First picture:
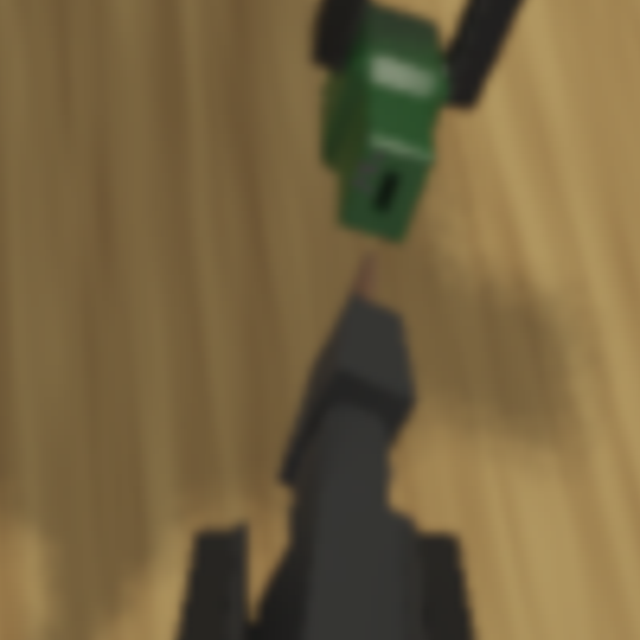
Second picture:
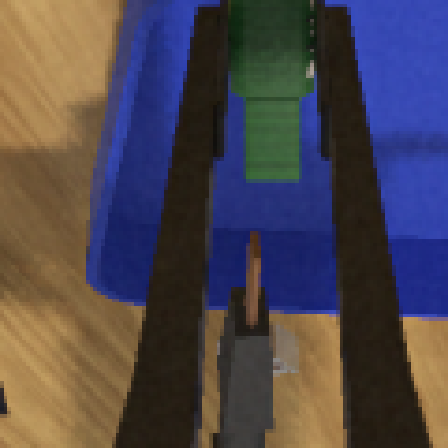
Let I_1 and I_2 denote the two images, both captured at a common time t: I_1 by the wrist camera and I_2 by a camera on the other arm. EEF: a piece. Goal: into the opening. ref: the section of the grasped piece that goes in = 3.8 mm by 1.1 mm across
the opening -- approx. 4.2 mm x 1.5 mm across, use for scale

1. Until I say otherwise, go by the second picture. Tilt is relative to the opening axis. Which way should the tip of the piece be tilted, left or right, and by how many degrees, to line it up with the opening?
Left, 4 degrees
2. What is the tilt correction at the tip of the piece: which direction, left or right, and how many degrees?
Left, 4°
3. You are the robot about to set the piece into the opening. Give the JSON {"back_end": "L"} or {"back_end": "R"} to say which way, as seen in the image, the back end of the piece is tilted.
{"back_end": "L"}
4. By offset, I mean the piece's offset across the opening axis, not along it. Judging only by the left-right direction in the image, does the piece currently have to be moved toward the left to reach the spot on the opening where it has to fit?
No
